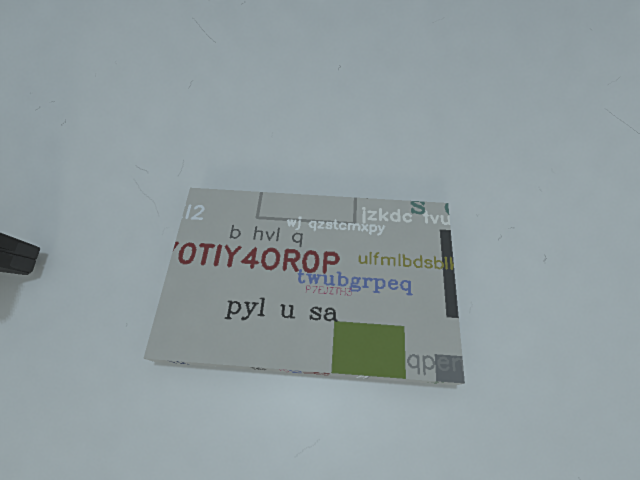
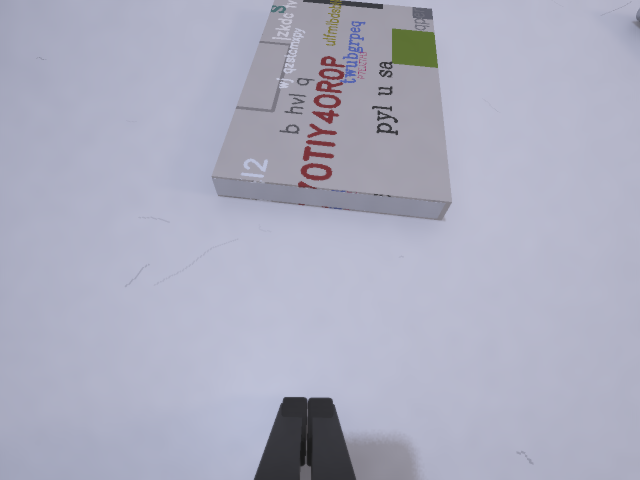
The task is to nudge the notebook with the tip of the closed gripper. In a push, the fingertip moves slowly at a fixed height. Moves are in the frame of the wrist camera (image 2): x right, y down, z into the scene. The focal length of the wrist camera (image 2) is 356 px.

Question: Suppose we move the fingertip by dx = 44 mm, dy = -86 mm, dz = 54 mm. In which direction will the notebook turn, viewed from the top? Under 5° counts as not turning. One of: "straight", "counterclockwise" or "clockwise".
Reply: counterclockwise
